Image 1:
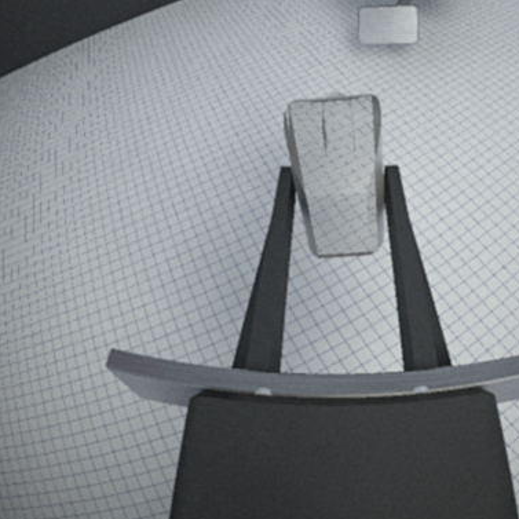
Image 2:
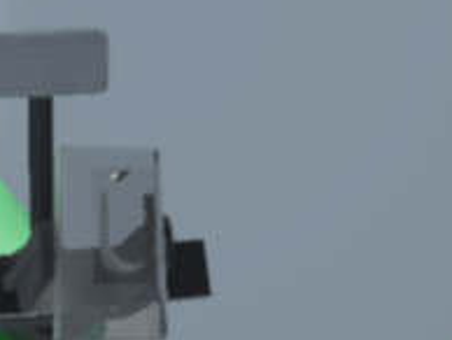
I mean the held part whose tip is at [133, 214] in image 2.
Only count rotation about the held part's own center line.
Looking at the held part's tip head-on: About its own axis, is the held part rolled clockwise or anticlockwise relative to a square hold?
Clockwise
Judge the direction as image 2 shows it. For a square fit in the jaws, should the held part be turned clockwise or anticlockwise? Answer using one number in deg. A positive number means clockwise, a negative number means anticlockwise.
-5
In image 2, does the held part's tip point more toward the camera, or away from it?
Toward
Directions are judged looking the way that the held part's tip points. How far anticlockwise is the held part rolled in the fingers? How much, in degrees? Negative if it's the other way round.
+5
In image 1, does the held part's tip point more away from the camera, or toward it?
Away
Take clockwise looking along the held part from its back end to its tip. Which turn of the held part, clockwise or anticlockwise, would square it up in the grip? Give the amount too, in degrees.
5° clockwise
